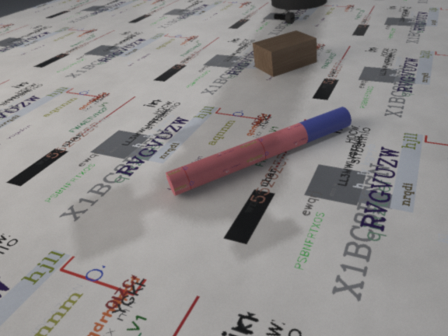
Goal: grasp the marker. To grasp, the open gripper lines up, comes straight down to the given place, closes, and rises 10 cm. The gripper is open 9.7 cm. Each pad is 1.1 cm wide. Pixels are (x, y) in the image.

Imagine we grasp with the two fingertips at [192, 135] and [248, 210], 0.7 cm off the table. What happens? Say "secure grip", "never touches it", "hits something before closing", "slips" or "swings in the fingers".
secure grip
